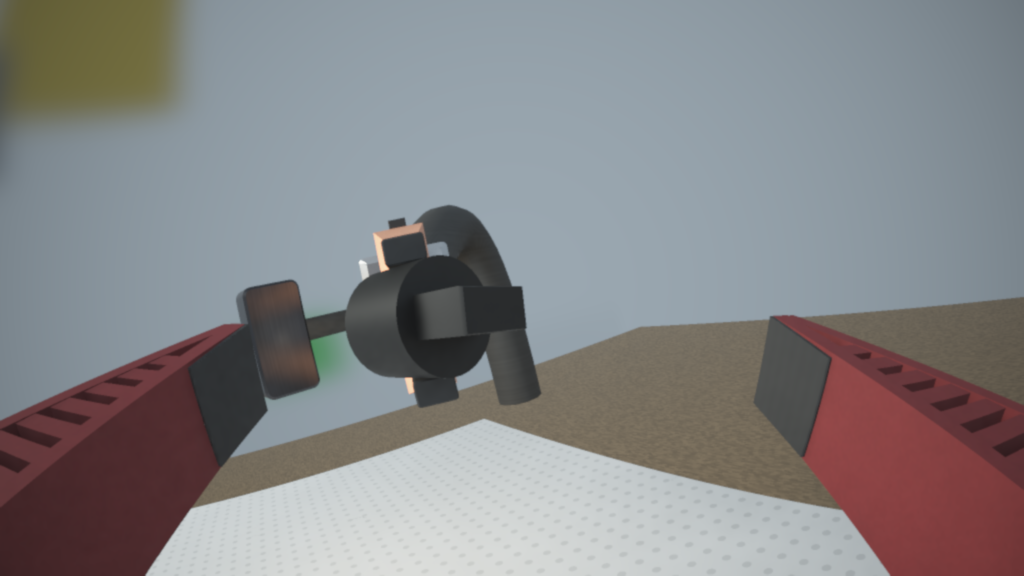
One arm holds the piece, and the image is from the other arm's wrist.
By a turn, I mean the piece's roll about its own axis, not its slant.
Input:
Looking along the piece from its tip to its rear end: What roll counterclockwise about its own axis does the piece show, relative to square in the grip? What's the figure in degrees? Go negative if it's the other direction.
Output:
-9
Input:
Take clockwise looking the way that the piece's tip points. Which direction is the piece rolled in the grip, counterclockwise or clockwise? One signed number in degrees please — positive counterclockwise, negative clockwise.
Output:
9
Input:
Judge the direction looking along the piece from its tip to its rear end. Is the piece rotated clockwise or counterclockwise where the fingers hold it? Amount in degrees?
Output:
9 degrees clockwise
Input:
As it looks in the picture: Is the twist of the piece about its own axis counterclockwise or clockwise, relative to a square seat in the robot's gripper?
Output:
Clockwise
